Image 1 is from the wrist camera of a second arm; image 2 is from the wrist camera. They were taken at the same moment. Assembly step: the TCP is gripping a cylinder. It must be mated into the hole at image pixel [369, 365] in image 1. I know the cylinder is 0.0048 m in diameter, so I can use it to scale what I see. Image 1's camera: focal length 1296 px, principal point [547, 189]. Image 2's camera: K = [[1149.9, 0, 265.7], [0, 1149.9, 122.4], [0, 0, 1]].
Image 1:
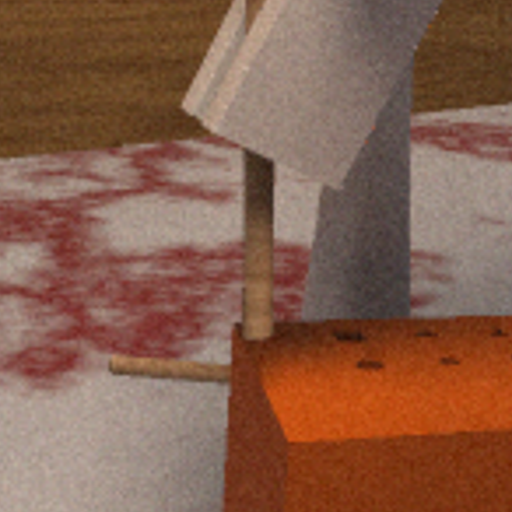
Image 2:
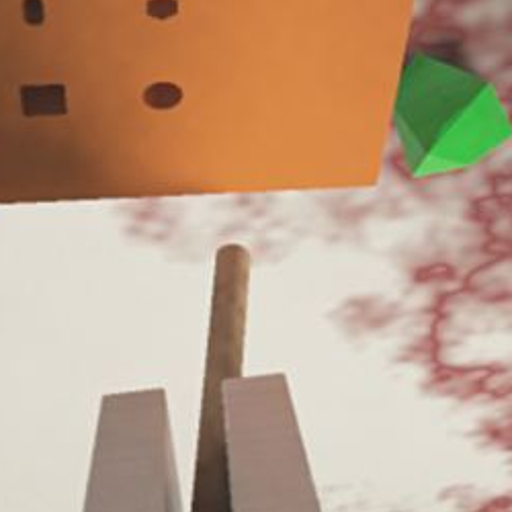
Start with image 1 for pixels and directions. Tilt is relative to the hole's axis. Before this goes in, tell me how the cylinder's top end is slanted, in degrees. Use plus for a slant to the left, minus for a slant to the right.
+3°

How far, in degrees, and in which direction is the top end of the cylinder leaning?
3° to the left

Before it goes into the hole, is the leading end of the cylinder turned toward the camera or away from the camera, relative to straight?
toward

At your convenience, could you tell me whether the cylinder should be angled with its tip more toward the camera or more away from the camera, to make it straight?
Away

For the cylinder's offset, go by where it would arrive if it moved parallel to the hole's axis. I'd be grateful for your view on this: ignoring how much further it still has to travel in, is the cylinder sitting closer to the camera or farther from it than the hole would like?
closer

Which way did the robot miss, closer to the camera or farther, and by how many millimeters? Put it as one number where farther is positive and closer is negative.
-13.9 mm

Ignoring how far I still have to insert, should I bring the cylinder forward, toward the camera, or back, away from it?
I should bring it back.

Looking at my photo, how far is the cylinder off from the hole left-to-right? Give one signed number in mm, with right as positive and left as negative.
-19.1 mm
